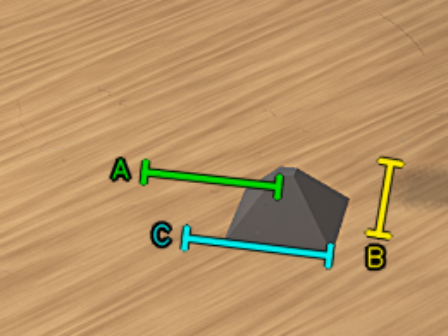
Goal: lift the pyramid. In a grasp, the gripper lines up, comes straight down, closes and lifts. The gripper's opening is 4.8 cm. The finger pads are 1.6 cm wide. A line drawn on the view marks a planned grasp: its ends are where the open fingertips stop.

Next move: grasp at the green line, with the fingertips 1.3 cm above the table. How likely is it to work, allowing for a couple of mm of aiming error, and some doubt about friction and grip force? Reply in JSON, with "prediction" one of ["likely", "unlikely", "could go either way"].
{"prediction": "unlikely"}
